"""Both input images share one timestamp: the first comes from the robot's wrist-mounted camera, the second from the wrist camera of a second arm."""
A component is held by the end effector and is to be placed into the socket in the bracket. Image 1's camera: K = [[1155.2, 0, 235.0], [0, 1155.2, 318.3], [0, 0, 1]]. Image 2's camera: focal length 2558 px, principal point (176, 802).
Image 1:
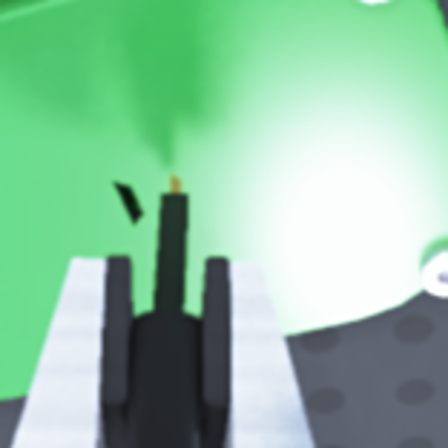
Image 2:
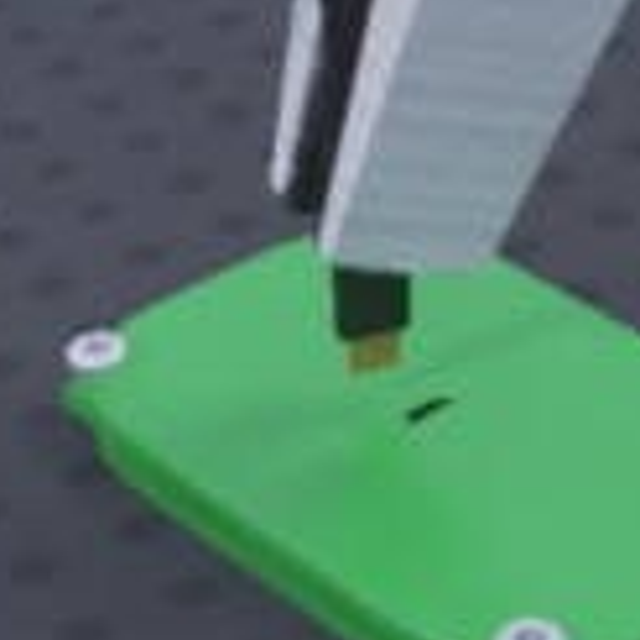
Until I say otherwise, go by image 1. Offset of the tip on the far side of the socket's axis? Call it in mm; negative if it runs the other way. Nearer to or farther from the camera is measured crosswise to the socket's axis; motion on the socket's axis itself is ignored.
-4.2
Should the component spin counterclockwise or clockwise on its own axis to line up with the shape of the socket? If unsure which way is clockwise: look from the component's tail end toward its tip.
counterclockwise
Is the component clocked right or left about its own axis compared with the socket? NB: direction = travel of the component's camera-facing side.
right
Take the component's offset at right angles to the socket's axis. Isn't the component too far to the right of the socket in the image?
Yes
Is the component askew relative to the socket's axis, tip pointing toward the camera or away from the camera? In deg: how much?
toward, 0.7°
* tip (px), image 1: (175, 192)
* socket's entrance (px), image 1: (130, 202)
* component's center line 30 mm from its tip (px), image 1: (163, 408)
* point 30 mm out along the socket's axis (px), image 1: (118, 408)
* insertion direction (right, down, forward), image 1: [-0.03, -0.70, 0.71]
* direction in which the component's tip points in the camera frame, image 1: [0.00, -0.71, 0.71]
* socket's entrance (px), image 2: (427, 409)
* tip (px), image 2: (372, 367)
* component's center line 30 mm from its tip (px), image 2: (367, 102)
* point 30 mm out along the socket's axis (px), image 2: (420, 143)
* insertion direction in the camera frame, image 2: [0.09, 0.74, 0.66]
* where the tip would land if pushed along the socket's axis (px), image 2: (373, 394)
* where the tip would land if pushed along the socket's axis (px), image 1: (176, 173)
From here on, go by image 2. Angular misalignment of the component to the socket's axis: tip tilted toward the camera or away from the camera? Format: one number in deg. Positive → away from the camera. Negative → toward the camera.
1.2
